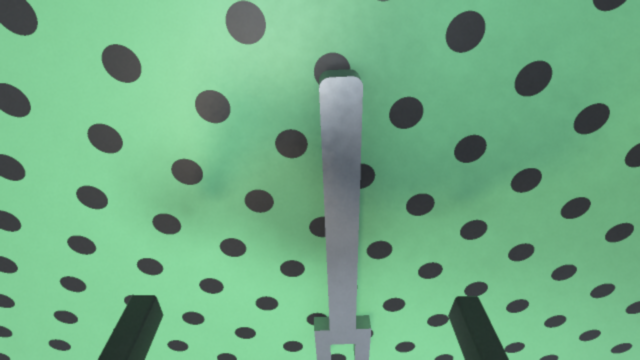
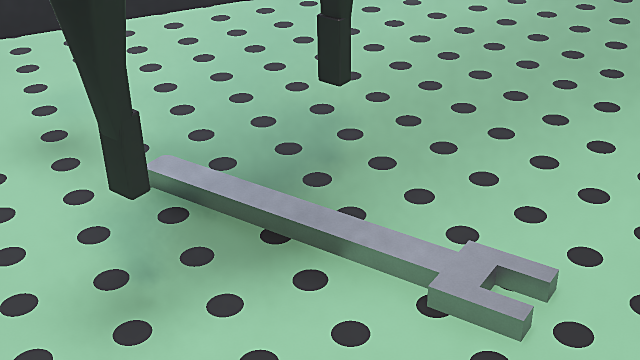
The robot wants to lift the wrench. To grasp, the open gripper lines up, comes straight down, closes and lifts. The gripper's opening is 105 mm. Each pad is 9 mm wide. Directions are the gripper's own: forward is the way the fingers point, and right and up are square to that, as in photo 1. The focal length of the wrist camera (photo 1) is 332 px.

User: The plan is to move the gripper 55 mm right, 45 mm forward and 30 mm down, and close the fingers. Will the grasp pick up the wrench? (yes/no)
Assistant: yes

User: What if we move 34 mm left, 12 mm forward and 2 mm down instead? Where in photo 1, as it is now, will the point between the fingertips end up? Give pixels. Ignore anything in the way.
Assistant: (221, 282)

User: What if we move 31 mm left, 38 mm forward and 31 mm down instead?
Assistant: (247, 277)

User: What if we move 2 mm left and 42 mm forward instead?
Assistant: (304, 227)
